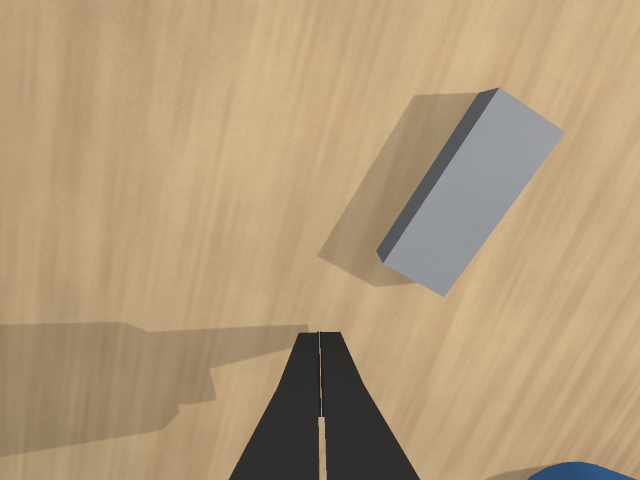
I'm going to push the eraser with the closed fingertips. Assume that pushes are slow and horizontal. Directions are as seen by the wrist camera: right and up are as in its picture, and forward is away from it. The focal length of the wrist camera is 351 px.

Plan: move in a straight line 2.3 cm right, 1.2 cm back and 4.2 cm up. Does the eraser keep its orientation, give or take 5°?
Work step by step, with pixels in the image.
The push goes from (319, 340) to (400, 205).
In the image, it goes mostly up.
The center of mass is at (460, 197).
The push's line passes left of the center of mass.
Pushing up, left of the center of mass, turns it clockwise.
Answer: No
